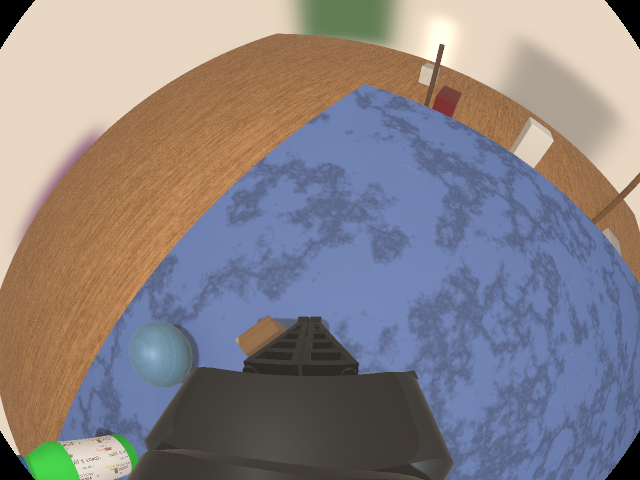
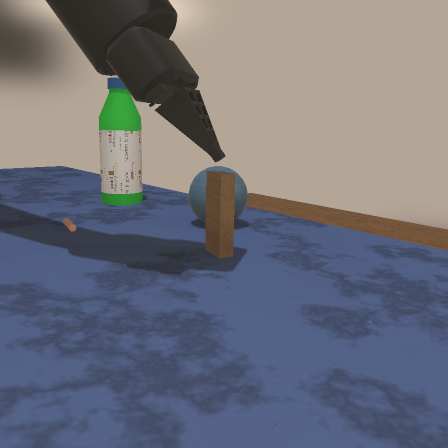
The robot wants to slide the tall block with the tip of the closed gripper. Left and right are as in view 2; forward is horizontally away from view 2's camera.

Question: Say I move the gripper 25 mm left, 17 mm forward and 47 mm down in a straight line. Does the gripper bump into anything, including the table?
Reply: No
